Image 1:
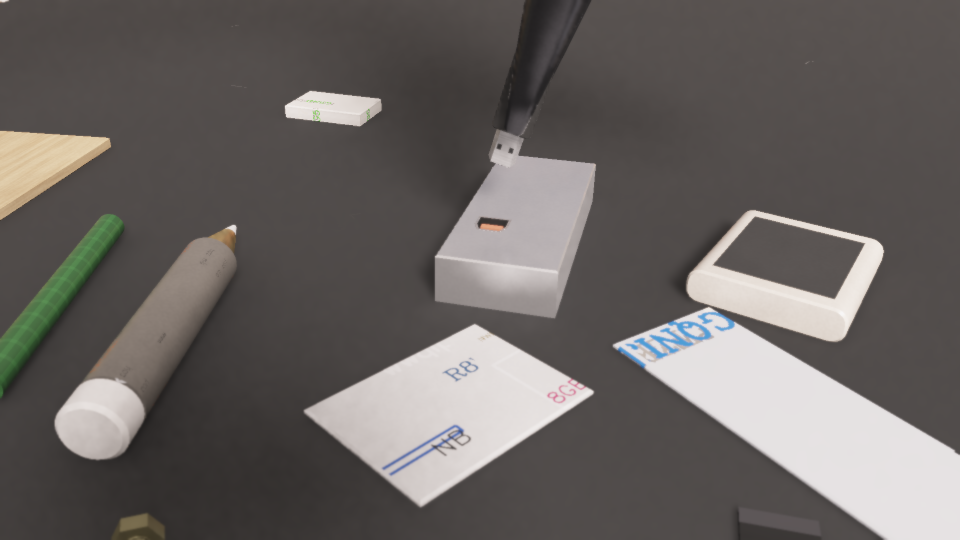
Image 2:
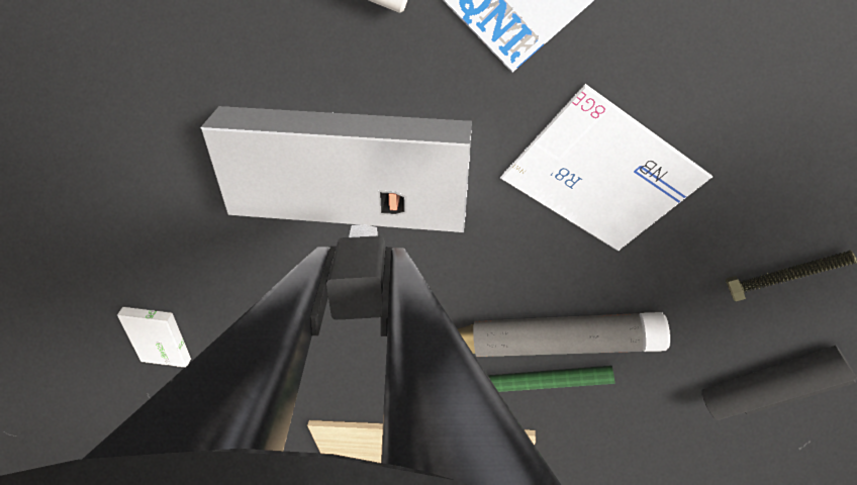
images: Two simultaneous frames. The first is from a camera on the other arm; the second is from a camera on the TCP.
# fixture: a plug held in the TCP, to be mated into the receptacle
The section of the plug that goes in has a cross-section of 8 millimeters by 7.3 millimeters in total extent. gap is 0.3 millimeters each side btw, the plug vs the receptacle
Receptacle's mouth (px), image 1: [491, 224]
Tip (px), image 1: [501, 158]
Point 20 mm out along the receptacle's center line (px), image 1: [493, 159]
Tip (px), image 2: [365, 236]
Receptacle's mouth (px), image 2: [392, 203]
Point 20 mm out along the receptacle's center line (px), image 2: [382, 244]
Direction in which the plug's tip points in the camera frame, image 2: [-0.04, -0.42, 0.91]
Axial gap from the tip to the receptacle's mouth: 19 mm
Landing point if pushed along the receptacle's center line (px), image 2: [376, 199]
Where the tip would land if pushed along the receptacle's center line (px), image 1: [499, 217]
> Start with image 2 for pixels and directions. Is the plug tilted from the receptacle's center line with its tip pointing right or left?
Left
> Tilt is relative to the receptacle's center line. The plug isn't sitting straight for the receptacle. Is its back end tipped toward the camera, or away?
Toward
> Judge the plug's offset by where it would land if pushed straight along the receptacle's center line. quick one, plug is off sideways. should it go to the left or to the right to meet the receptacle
to the right
